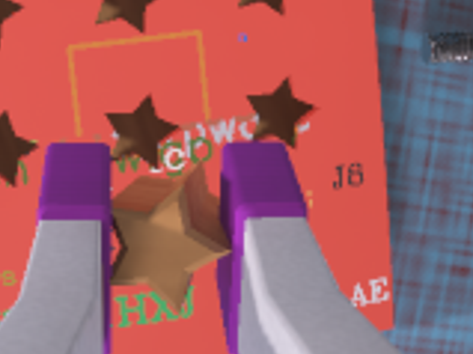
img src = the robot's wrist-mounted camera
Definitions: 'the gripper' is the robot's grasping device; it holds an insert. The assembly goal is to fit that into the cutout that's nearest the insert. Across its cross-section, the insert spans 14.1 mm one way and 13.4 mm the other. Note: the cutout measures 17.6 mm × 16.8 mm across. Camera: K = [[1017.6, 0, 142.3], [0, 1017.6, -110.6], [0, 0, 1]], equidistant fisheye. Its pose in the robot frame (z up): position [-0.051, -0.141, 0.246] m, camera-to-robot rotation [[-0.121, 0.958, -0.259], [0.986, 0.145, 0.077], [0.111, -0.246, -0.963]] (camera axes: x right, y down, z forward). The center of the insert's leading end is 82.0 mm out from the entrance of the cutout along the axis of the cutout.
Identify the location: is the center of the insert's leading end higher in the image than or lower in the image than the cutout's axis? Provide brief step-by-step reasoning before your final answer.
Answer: Tip at [184, 207], cutout at [141, 133]
Gap along the axis ≈ 82.0 mm
Pushed straight in, it lands at [117, 107]
Its miss has a component of 27.0 px up in the image
Scale that way ≈ 4.54 px/mm
Offset = 27.0 / 4.54 = 5.9 mm
=> Higher
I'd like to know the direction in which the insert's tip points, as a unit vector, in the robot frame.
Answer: [-0.10, 0.22, -0.97]
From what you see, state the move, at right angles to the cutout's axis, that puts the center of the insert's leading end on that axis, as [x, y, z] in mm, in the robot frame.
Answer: [5.0, 6.0, -1.3]
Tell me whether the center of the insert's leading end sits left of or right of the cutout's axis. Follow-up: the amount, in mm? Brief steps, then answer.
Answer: Tip at [184, 207], cutout at [141, 133]
Gap along the axis ≈ 82.0 mm
Pushed straight in, it lands at [117, 107]
Its miss has a component of 24.0 px left
Scale that way ≈ 4.63 px/mm
Offset = 24.0 / 4.63 = 5.2 mm
=> 5.2 mm left
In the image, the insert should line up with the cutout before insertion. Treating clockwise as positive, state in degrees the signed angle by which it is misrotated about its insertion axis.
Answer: +8°
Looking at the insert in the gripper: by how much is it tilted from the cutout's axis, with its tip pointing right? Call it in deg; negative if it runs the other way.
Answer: 15
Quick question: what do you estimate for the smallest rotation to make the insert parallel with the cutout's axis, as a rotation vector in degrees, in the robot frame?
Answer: [-15, 6, 3]
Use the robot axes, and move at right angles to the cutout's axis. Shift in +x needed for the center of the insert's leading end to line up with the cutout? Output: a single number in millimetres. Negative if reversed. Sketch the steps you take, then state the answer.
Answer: Move right ≈ 5.2 mm, along [-0.15, 0.99, -0.02]
Move down in the image ≈ 5.9 mm, along [0.97, 0.14, -0.20]
x: 5.2 × -0.15 + 5.9 × 0.97 = 4.9 mm
=> 4.9
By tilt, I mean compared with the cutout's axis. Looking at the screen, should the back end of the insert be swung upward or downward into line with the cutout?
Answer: downward
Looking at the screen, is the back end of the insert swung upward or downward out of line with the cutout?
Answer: upward
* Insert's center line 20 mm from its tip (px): [170, 229]
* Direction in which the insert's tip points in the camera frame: [0.12, 0.17, 0.98]
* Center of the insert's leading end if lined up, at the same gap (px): [221, 246]
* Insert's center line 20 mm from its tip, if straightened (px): [214, 251]
